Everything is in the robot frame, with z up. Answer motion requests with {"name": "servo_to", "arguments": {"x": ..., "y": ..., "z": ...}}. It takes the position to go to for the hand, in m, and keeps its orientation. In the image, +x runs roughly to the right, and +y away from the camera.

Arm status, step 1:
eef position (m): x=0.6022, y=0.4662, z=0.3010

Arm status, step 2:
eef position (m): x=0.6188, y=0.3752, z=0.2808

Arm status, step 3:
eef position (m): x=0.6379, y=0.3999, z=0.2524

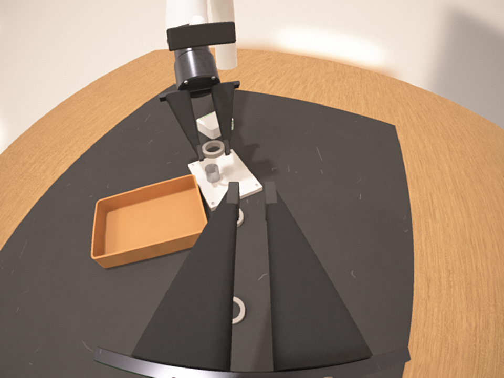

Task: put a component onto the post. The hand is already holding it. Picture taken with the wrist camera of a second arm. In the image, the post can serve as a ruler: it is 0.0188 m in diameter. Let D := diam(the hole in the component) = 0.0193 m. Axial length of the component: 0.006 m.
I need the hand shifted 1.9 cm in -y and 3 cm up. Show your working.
Now at x=0.6379, y=0.3999, z=0.2524
Move by x=0.0000, y=-0.0190, z=0.0300
x: 0.6379 + 0.0000 = 0.6379
y: 0.3999 - 0.0190 = 0.3809
z: 0.2524 + 0.0300 = 0.2824
Answer: {"name": "servo_to", "arguments": {"x": 0.6379, "y": 0.3809, "z": 0.2824}}
